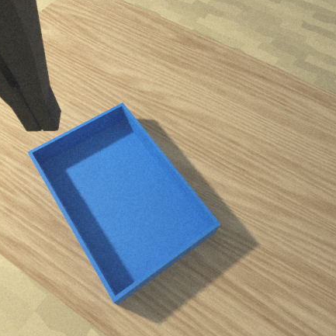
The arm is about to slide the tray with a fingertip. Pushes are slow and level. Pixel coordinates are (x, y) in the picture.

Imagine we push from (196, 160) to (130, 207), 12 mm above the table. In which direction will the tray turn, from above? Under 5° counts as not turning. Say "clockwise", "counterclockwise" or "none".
clockwise

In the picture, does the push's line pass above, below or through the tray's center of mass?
Below it

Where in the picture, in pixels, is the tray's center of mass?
(121, 194)
